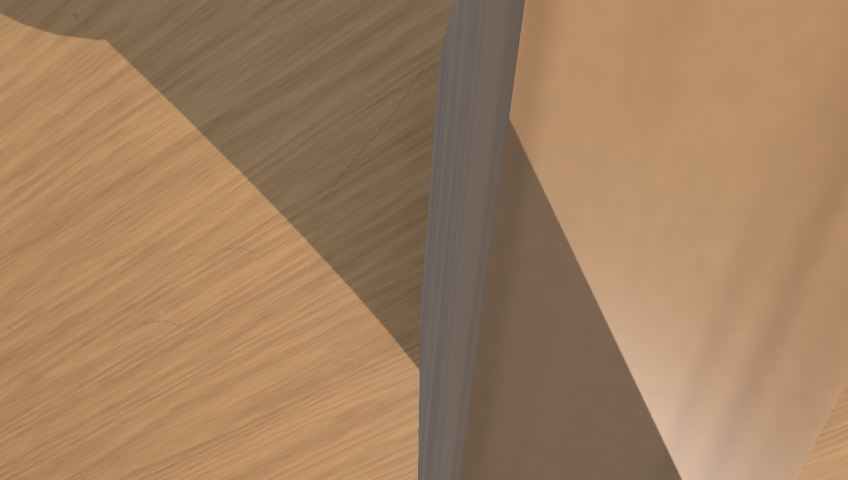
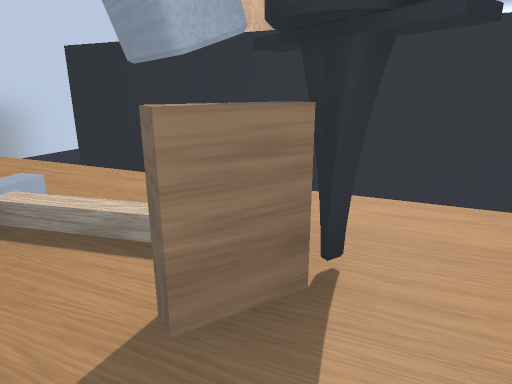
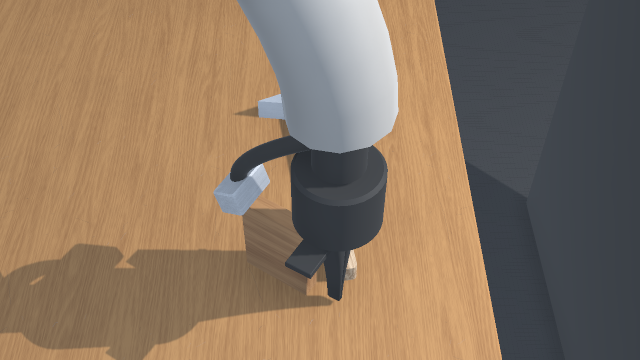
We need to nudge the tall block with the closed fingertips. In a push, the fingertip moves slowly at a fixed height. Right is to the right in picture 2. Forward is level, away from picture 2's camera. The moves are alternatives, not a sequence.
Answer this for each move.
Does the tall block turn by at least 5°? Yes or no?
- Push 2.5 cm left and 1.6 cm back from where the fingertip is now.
No
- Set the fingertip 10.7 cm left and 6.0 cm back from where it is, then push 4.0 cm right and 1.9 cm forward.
No
